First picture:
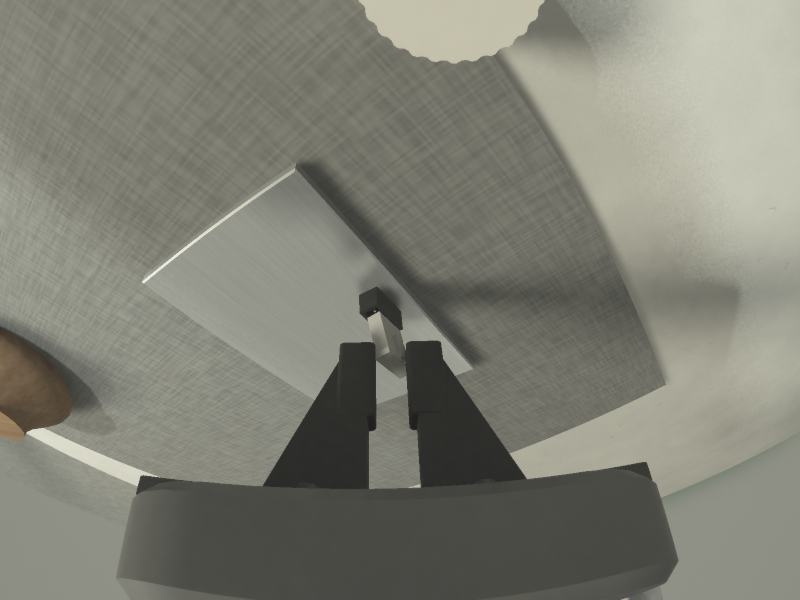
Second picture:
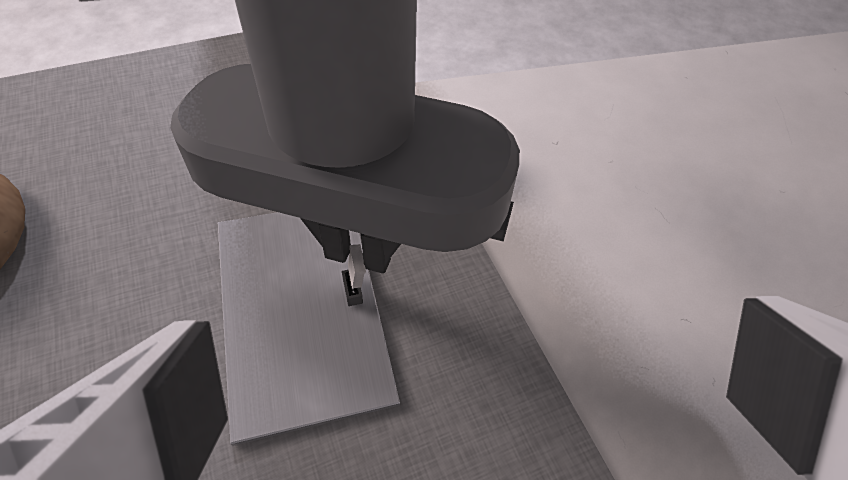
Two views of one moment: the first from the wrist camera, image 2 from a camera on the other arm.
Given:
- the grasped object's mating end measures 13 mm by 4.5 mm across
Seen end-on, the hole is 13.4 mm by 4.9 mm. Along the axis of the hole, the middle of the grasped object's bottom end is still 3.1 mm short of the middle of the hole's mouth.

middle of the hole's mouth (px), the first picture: [381, 321]
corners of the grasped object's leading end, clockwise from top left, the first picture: [367, 317], [379, 310], [399, 330], [388, 336]
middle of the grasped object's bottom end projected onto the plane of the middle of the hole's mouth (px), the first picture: [383, 316]
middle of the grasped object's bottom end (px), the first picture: [384, 324]
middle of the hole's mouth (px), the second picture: [351, 283]
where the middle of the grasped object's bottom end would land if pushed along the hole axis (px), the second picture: [354, 279]
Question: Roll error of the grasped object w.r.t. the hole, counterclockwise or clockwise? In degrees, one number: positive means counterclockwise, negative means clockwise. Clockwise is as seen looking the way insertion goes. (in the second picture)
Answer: -1
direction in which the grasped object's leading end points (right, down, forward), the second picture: [-0.19, 0.54, 0.82]
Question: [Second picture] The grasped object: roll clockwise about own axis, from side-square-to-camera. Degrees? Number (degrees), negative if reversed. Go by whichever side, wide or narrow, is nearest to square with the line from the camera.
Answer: -18
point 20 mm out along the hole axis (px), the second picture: [348, 261]
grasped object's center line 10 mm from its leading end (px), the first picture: [390, 348]
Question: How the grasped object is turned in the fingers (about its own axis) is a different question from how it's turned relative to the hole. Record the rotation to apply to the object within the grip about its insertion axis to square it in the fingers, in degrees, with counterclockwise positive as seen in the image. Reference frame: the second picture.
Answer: -31°
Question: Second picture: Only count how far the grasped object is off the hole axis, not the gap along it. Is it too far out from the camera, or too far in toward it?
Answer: Too far out from the camera, 1.8 mm.
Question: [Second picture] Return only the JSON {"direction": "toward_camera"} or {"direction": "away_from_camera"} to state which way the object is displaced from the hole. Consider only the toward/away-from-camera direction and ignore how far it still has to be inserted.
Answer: {"direction": "away_from_camera"}
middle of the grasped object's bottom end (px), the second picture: [354, 276]
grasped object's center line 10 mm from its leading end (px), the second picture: [356, 265]
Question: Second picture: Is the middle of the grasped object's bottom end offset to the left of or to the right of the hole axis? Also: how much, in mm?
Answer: right, 1.7 mm
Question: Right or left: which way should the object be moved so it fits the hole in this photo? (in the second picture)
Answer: left
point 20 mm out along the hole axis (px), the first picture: [384, 372]
